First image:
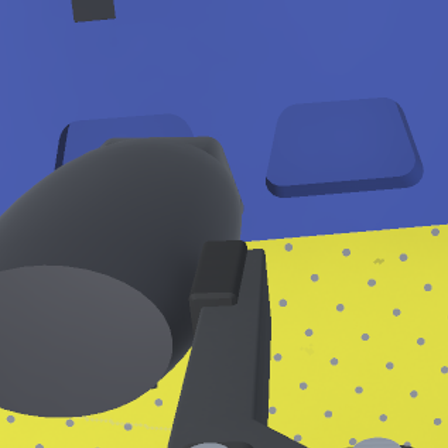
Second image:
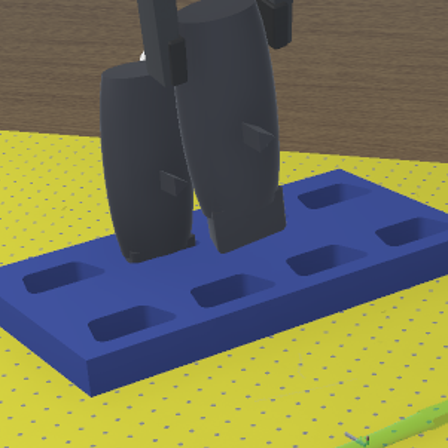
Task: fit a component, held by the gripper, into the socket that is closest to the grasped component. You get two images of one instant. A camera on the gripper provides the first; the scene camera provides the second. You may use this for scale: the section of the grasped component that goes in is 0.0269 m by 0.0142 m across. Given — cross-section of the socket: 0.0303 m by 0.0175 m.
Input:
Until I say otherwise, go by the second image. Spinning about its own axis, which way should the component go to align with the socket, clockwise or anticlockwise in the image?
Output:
It should go anticlockwise.
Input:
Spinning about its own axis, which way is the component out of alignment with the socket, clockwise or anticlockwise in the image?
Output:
It's out clockwise.
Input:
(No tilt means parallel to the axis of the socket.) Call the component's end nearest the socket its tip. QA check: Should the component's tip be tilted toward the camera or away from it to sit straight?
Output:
The tip should be tilted 6° toward the camera.
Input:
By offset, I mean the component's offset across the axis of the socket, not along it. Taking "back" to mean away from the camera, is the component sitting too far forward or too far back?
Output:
too far back
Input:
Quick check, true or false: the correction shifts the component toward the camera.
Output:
True
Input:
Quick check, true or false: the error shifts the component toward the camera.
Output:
False
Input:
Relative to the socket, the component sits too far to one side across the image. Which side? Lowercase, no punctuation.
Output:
right
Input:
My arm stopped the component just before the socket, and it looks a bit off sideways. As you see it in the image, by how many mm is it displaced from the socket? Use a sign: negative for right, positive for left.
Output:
-6.4 mm
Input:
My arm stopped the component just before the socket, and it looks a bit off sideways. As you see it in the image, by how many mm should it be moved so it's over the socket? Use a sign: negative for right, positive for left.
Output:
+6.4 mm
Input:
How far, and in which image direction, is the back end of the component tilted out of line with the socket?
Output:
4° to the left
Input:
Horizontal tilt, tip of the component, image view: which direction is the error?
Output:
Right
